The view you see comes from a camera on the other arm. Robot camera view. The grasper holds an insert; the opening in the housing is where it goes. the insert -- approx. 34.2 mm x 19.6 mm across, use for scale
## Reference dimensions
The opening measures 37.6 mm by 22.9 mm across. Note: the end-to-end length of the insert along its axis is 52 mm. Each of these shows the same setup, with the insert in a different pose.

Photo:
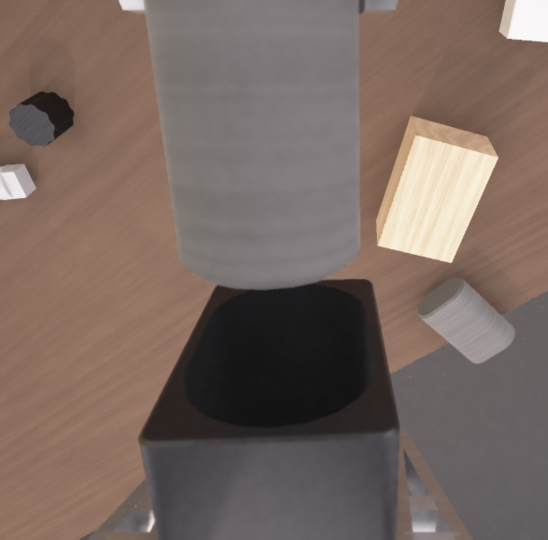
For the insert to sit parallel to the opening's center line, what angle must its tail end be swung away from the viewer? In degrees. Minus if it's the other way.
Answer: 0.0

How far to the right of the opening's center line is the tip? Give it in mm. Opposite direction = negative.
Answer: 0.0

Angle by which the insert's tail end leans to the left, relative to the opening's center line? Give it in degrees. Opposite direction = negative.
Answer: 0.0

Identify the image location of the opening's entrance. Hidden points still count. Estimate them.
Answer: (285, 338)

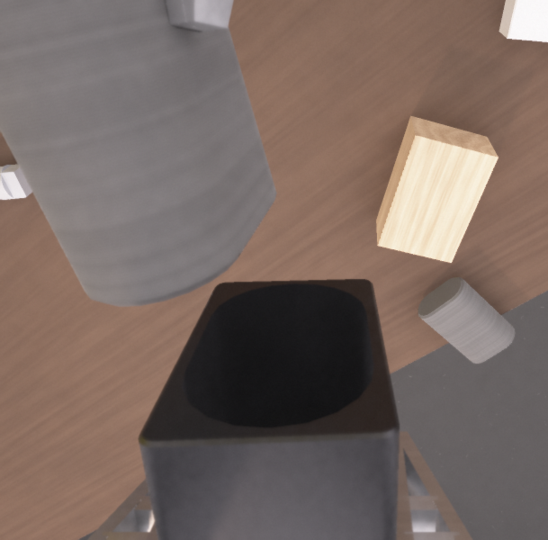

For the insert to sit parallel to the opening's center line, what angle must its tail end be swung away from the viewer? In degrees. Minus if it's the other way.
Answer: +4.1

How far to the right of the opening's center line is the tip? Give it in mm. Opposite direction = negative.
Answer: -10.6

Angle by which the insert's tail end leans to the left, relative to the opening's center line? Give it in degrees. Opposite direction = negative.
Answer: +12.4

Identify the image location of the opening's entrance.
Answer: (285, 338)

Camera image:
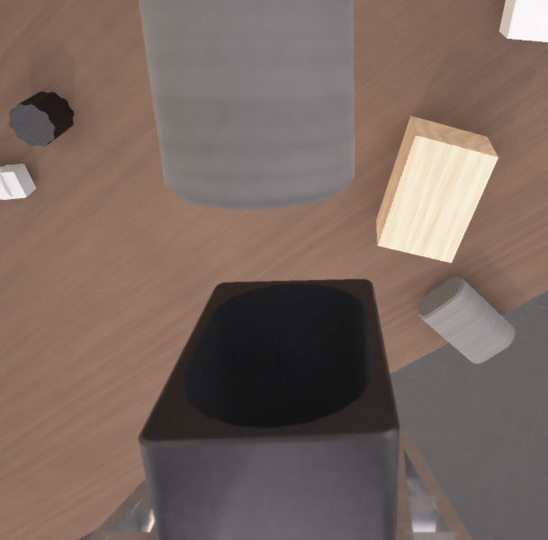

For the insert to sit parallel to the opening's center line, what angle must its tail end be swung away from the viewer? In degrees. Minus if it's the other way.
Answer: 0.0

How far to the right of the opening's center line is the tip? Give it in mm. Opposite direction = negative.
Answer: -0.5

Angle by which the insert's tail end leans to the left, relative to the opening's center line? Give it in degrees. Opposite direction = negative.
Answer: 0.0

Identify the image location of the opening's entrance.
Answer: (285, 338)

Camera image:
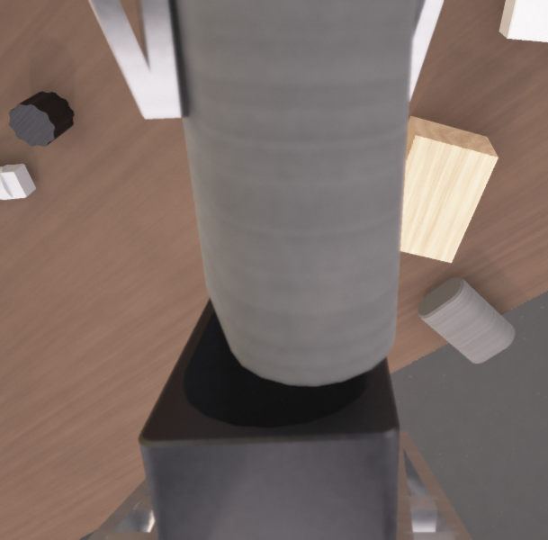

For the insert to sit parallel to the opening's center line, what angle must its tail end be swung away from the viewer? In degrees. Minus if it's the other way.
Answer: +7.2

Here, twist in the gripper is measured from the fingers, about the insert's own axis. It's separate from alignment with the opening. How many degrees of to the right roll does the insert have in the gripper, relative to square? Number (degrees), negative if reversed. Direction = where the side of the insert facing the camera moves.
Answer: +0.1

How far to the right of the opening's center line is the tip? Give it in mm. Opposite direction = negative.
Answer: +1.4

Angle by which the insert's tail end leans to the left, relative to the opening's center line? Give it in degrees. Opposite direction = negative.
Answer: -0.2

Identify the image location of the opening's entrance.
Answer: (285, 338)

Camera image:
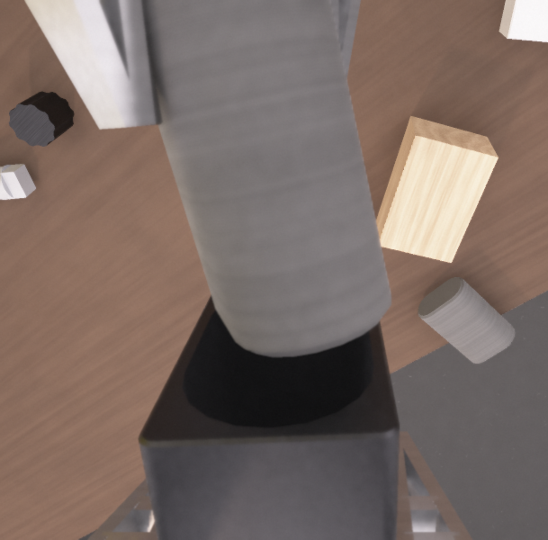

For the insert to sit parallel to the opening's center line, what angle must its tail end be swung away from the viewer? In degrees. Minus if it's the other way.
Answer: -6.0

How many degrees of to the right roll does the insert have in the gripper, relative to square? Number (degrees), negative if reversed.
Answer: -31.2

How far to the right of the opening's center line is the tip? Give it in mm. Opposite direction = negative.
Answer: +1.9

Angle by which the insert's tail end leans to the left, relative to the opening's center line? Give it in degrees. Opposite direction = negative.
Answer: +10.9

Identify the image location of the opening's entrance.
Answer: (285, 338)

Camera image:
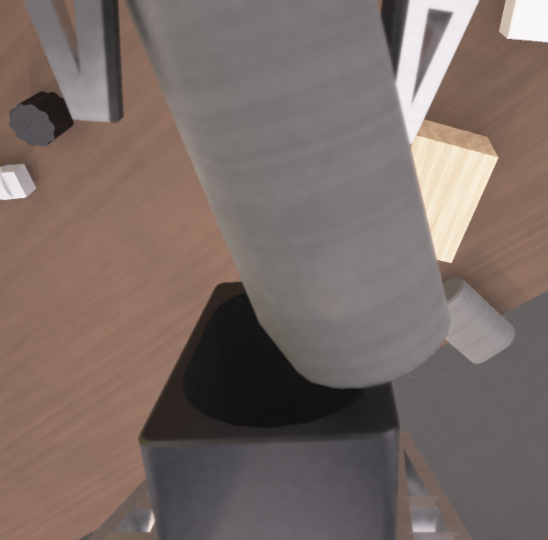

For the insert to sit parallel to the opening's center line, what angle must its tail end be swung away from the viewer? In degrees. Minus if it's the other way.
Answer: +3.1

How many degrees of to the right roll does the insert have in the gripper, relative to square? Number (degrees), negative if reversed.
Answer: +9.8

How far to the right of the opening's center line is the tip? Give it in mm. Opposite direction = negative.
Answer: +8.3

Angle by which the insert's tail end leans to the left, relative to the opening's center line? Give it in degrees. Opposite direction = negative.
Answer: +15.5

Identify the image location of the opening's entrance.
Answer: (285, 338)

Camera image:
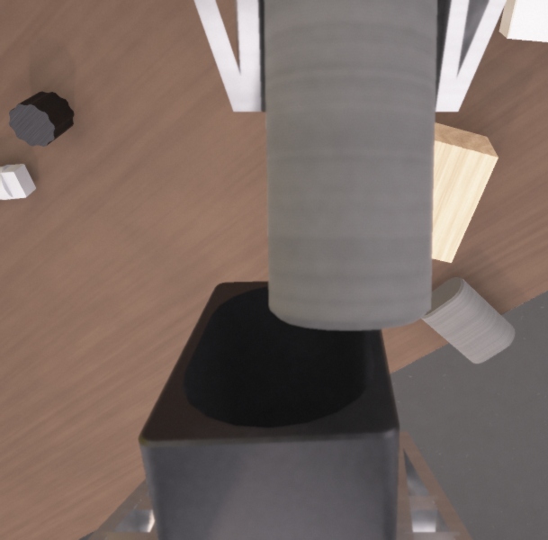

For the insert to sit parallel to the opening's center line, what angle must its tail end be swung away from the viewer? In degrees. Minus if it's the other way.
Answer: -14.6

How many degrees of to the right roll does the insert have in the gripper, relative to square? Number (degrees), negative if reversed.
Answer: -11.5

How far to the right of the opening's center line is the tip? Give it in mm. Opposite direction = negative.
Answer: +8.7

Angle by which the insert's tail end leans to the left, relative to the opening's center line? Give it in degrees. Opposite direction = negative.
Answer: -1.9

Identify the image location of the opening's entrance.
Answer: (285, 338)

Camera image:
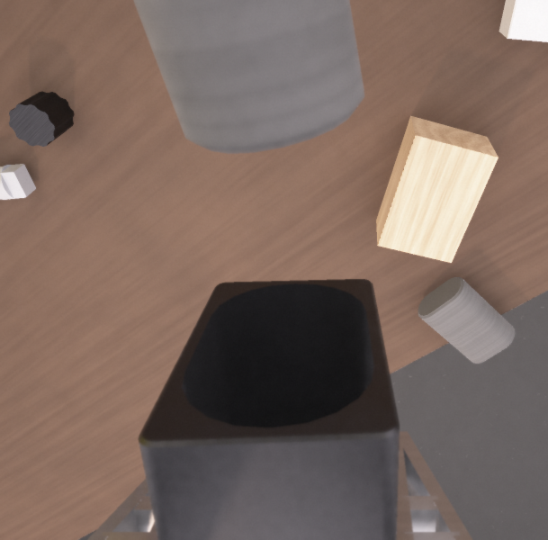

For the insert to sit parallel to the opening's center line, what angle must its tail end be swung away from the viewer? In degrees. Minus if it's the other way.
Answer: +12.4

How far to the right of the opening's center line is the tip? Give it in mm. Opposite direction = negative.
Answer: +0.5

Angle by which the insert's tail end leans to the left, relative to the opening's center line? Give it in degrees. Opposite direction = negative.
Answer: +11.4

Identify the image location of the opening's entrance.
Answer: (285, 338)
